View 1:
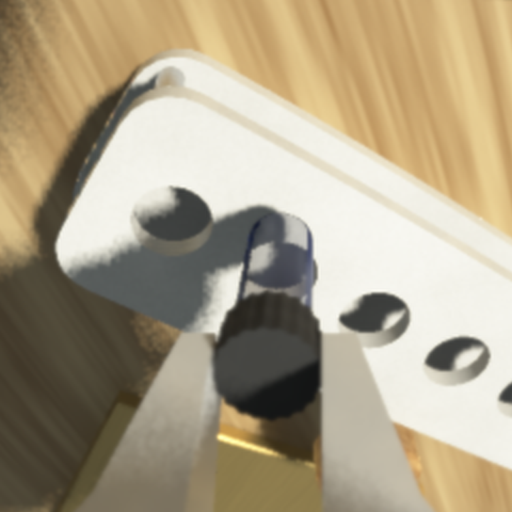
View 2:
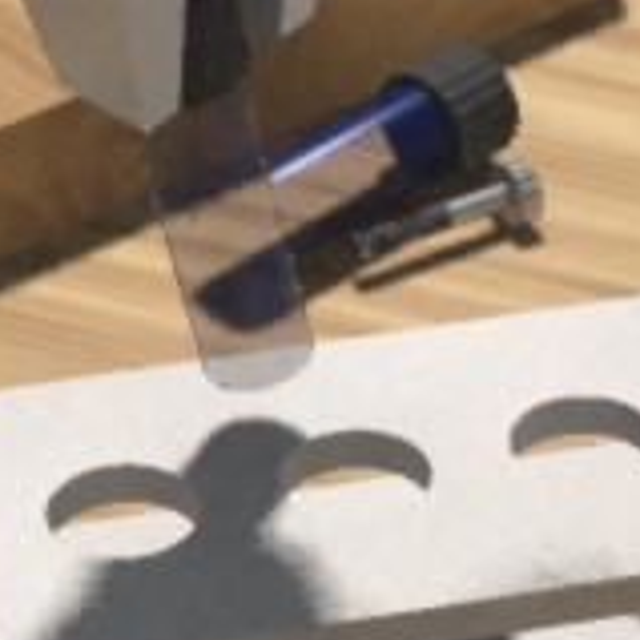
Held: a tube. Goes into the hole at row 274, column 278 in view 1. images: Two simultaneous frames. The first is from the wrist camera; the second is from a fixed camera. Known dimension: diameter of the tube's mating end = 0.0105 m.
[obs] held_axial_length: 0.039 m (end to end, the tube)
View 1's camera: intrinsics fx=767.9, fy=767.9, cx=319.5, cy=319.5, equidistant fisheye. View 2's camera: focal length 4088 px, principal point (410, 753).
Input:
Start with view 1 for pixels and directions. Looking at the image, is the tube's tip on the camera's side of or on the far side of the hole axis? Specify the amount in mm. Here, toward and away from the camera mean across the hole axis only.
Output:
camera's side, 12 mm
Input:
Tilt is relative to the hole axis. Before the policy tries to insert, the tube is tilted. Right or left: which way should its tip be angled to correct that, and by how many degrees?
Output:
Left, 5 degrees
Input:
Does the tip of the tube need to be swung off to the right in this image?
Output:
No.
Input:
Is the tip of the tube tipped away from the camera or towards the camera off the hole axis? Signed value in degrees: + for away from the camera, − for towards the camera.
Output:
11
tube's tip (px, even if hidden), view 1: (281, 240)
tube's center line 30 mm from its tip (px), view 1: (271, 336)
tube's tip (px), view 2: (260, 363)
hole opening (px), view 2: (355, 474)
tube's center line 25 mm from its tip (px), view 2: (193, 125)
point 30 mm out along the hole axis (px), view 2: (348, 195)
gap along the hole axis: 7 mm
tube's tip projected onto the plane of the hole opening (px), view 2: (263, 422)
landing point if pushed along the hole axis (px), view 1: (278, 217)
